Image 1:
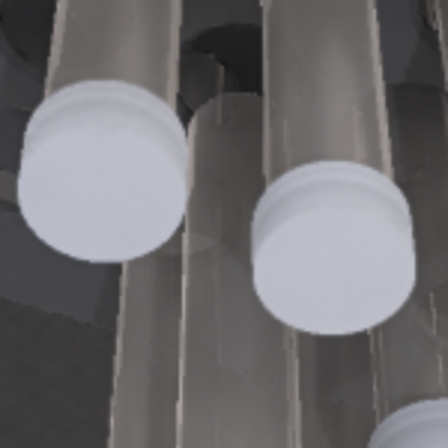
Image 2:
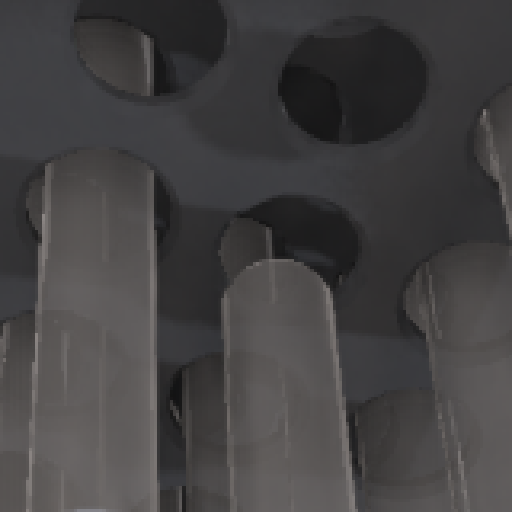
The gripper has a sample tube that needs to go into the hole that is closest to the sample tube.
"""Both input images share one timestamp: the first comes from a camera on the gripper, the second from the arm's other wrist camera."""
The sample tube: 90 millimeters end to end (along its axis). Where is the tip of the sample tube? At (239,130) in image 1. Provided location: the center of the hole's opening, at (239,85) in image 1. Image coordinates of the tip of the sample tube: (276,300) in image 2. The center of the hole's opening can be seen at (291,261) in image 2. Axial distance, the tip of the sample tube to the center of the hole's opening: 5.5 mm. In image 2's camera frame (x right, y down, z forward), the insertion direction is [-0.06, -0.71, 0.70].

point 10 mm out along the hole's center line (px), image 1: (239,143)
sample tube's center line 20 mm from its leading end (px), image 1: (239,259)
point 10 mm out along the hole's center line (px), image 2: (297,329)
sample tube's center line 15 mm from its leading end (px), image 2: (285,409)
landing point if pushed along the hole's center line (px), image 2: (273,263)
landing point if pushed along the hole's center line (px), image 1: (239,98)
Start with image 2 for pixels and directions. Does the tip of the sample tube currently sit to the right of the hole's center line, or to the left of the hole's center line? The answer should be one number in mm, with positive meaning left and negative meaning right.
1.6
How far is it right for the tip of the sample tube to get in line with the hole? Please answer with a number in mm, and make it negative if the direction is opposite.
1.6
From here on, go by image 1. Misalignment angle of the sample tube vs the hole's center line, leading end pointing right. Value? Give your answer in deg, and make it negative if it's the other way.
0.0
